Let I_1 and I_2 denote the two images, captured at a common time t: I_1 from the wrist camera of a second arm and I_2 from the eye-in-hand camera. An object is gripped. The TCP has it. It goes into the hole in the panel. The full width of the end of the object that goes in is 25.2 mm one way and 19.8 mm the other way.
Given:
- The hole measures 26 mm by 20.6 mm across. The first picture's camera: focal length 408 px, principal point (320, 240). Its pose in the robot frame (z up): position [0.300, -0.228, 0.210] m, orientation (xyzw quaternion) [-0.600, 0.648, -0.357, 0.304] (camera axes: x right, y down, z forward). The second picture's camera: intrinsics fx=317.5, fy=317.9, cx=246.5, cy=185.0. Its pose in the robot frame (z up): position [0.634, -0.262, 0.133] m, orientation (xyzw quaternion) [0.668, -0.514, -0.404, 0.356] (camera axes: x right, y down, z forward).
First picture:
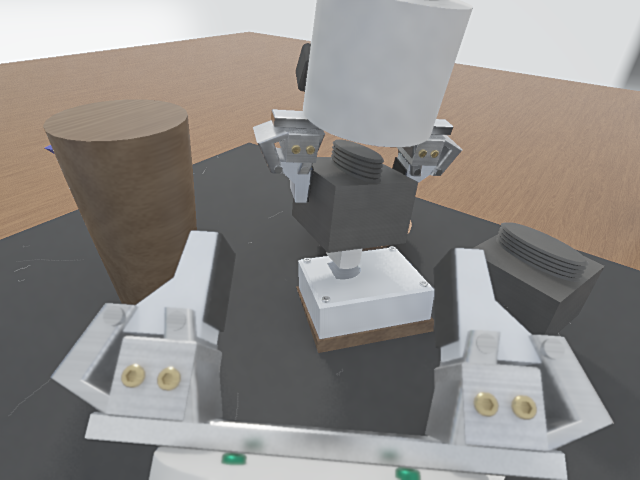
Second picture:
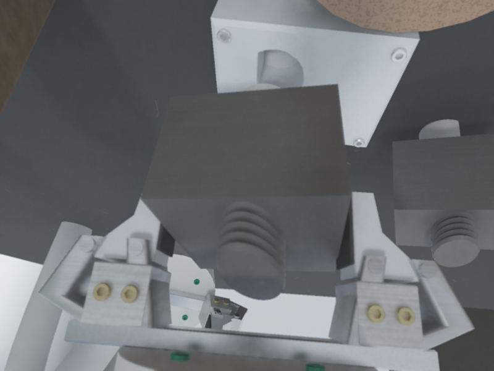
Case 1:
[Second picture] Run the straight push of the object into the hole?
No. Swing the object's tail end 6° left, pivoting on its leading end. Turn it 9° clockwise, as seen from its tail end. Move the object 1.6 mm right and 6.8 mm closer to the camera. Then slide it straight in.
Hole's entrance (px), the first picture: (341, 269)
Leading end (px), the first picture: (341, 260)
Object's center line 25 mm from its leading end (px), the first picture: (346, 227)
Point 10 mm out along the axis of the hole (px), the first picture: (342, 257)
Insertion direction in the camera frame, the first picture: [0.00, 0.89, 0.45]
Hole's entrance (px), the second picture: (273, 76)
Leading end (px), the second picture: (264, 105)
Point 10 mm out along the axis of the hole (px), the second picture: (270, 92)
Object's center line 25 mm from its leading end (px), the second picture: (261, 149)
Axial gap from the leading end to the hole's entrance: 11.4 mm
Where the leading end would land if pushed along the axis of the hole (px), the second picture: (267, 88)
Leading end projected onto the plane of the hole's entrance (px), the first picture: (341, 274)
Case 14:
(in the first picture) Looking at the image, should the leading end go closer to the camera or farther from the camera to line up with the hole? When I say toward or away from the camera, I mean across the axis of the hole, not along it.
Farther
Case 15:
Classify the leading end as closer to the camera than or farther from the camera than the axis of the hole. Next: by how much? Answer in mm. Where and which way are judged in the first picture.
7.0 mm closer
